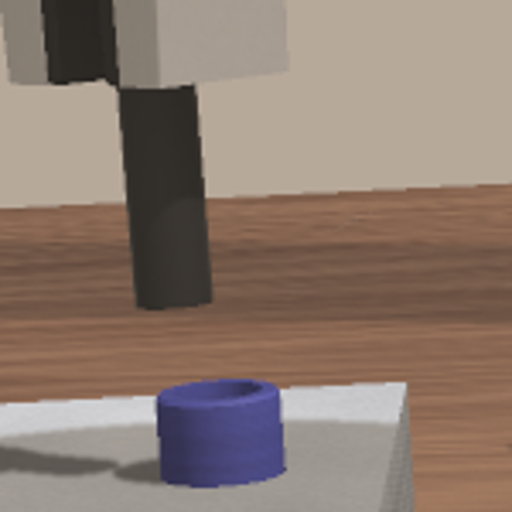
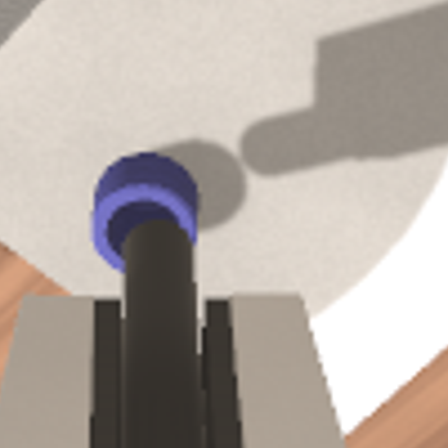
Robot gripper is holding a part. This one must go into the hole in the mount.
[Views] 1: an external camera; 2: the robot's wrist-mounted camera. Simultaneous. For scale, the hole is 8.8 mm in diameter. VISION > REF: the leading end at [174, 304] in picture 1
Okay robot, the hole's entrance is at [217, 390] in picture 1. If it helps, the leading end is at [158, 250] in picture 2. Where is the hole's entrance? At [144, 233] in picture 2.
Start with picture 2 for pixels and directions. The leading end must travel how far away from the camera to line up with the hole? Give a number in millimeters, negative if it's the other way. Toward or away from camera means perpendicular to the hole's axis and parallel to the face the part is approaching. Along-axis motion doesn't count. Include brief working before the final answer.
Picture 2: leading end at [158, 250], hole at [144, 233]
Picture 1: leading end at [174, 304], hole at [217, 390]
Let g be the gap along the axis, d the offset away from picture 2's camera, and s the offset to the right in picture 2
s ≈ 1.7 mm
In picture 2 it looks 1.7 mm out along the axis: 0.5 g + 0.87 d - 0.01 s = 1.7
In picture 1 it looks 8.7 mm out along the axis: 0.98 g + 0.1 d + 0.16 s = 8.7
Solving: g = 8.9 mm, d = -3.2 mm
Answer: 3.2
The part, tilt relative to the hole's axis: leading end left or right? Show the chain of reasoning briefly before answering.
Leading end at [158, 250]
30 mm back along its center line: [162, 416]
If it were straight, that would be at [149, 412]
The difference has a component of 13.0 px right
At about 10.87 px/mm, that's 13.0 / 10.87 = 1.2 mm
Its tail end leans asin(1.2 / 30) = 2° that way, so its leading end points left
Answer: Left
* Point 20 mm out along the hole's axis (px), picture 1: [202, 188]
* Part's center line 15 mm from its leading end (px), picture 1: [161, 150]
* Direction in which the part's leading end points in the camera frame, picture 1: [0.07, 0.99, 0.14]
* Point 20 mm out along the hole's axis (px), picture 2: [137, 328]
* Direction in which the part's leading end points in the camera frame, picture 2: [0.00, -0.35, 0.94]
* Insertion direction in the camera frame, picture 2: [0.04, -0.34, 0.94]
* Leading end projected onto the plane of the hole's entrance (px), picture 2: [160, 210]
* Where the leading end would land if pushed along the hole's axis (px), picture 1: [181, 393]
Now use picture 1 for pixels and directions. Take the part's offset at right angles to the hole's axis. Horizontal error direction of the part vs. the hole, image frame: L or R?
L
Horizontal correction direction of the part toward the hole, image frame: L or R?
R
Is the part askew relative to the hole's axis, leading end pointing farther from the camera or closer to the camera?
Closer
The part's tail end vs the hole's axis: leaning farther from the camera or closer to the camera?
Farther
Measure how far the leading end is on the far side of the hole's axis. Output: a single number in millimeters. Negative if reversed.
-0.2
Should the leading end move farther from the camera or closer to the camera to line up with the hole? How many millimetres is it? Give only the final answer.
Farther, 0.2 mm
